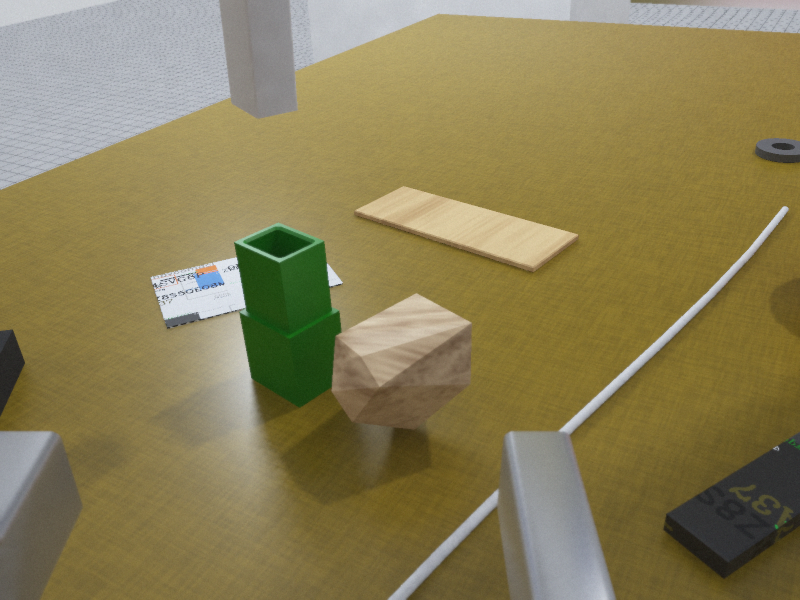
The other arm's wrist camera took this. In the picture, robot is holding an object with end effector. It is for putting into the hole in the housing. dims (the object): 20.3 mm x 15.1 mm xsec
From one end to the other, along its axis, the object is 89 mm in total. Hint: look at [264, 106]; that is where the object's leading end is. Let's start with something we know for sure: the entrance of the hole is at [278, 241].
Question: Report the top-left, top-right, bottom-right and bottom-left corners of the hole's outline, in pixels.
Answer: [244, 241], [277, 226], [313, 241], [280, 257]
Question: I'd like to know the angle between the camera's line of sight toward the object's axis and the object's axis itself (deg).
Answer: 72 degrees
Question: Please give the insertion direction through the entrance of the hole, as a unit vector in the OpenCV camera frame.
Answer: [0.05, 0.86, 0.51]
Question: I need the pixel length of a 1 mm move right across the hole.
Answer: 2.8
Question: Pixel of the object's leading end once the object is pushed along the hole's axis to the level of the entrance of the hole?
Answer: [283, 240]
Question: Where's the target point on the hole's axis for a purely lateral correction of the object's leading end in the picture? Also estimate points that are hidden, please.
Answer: [259, 107]
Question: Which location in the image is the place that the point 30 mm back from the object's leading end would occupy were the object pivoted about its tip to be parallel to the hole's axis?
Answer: [250, 11]
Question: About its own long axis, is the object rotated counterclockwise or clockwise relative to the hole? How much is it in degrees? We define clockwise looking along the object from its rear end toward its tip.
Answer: Clockwise, 12 degrees
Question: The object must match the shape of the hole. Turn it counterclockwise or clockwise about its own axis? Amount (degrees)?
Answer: Counterclockwise, 12 degrees
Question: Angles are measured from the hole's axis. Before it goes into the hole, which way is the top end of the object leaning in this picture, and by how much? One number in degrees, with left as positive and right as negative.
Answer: -2°
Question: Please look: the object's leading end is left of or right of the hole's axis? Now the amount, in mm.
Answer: Right, 2 mm
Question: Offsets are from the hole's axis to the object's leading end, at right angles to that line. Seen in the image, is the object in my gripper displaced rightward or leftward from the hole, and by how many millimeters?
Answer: Rightward, 2 mm
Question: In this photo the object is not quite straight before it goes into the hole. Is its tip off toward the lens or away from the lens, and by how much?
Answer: Away from the lens, 2°
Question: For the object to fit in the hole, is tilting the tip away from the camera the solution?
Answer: No
